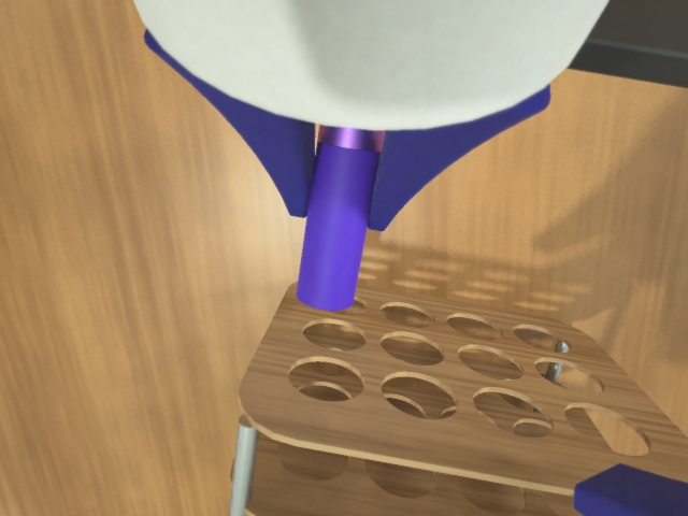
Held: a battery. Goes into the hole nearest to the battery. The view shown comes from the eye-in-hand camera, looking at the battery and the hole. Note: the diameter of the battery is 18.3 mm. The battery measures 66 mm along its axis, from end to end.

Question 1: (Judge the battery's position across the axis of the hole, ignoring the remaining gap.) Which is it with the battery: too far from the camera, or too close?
Too far from the camera, 3.0 mm.
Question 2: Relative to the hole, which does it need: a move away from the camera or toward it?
toward
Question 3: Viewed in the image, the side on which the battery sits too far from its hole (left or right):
Left
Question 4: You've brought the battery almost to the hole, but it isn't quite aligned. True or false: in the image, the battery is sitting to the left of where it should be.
True
